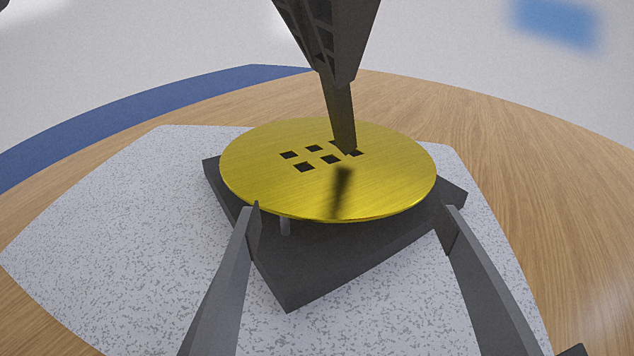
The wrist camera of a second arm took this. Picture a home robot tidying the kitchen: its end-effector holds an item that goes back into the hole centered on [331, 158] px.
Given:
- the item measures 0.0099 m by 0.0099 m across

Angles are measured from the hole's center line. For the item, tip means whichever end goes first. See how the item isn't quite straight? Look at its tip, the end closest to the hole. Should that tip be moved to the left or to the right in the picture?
Left
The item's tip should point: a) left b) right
a
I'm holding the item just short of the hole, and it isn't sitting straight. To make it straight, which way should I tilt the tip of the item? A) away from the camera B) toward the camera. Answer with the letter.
B
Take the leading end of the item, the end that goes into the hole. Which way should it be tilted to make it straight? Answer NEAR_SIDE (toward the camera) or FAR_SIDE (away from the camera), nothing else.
NEAR_SIDE
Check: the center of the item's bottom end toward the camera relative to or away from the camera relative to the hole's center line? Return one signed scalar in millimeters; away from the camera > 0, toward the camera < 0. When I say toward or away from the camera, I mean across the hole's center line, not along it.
4.0
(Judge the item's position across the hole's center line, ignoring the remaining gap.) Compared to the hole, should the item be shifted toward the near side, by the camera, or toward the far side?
Toward the near side, 4.0 mm.
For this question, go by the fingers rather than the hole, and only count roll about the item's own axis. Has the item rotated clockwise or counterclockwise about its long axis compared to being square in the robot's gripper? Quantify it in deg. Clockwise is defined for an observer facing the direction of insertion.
Unclear from this view: probably between 10° clockwise and 21° counterclockwise. I'd look again from closer, or from another side.
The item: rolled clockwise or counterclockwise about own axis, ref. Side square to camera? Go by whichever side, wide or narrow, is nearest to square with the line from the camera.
counterclockwise
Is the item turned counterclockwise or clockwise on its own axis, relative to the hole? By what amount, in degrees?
Can't tell exactly from this view: probably between 17° clockwise and 14° counterclockwise. A closer look or another angle would help.
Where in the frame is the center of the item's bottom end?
(346, 146)
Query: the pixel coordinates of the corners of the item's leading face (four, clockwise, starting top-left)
(335, 146), (347, 138), (357, 147), (345, 156)
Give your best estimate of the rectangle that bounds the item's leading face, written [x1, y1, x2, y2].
[335, 138, 357, 156]
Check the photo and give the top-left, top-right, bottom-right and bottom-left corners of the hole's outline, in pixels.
(320, 157), (332, 154), (342, 160), (329, 163)
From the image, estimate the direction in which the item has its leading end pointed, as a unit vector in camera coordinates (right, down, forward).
[0.18, 0.45, 0.87]
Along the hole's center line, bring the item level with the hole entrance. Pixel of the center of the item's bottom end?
(345, 157)
